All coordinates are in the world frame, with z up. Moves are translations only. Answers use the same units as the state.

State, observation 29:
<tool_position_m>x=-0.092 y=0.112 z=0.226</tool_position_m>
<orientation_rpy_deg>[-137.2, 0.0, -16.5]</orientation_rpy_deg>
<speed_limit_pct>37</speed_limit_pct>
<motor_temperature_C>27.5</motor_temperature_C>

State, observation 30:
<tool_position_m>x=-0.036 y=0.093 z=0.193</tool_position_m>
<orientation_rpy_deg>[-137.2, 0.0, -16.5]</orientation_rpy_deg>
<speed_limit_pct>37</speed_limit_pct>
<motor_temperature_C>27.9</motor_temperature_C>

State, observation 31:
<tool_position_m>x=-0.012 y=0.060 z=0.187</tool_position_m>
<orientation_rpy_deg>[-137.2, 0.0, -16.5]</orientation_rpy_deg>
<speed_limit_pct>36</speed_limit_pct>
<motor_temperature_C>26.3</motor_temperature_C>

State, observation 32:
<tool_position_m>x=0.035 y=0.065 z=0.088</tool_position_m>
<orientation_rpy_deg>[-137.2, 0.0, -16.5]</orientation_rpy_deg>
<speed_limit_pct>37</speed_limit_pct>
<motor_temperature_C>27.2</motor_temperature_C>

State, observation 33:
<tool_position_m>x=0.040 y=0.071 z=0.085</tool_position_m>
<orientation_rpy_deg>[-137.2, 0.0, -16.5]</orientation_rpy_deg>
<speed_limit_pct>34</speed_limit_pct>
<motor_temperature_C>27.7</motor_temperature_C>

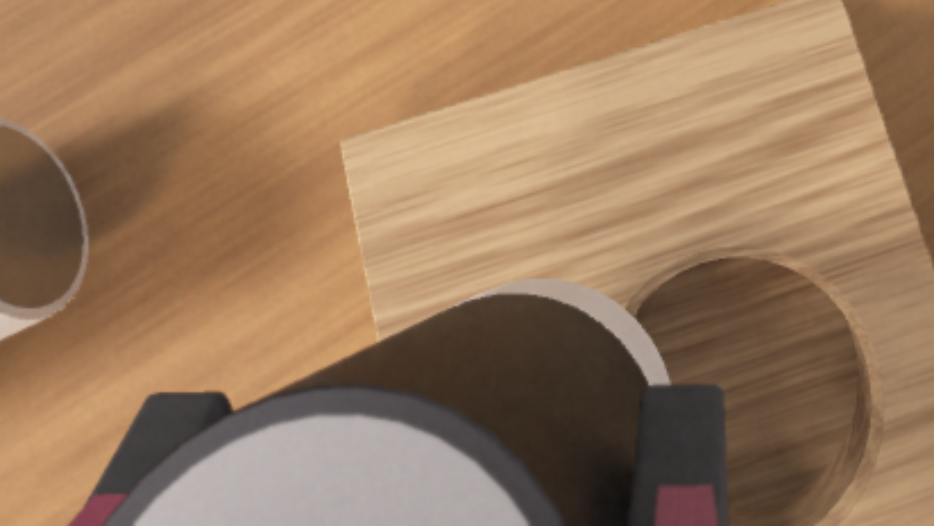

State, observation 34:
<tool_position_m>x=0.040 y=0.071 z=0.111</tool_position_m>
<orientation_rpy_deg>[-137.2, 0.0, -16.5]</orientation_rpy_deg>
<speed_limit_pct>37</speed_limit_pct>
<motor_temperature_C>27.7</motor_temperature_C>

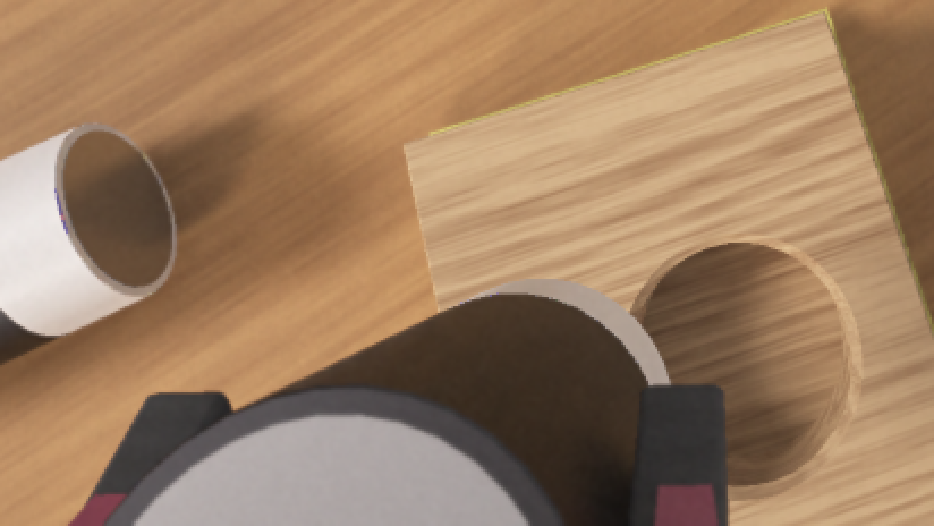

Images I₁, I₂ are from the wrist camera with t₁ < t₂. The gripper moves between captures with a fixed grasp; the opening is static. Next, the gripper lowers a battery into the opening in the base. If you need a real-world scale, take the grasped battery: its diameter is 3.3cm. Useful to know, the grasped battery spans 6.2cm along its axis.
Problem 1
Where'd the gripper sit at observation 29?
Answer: x=-0.092 y=0.112 z=0.226

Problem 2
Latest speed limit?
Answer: 37%
